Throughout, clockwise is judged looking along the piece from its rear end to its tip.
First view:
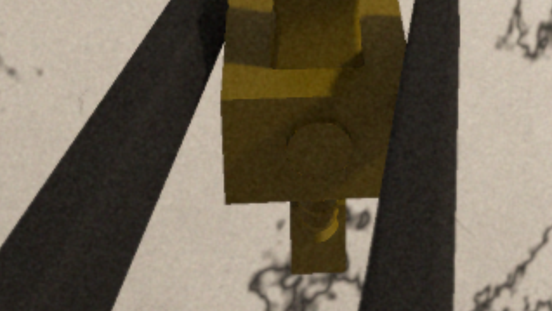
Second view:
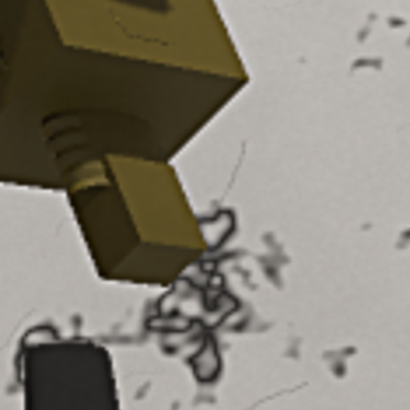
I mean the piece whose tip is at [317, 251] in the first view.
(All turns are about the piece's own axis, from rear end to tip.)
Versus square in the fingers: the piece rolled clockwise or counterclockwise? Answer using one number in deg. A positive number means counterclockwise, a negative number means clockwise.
+9
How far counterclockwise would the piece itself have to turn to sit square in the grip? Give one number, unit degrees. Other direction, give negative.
-9
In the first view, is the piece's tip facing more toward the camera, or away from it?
Away
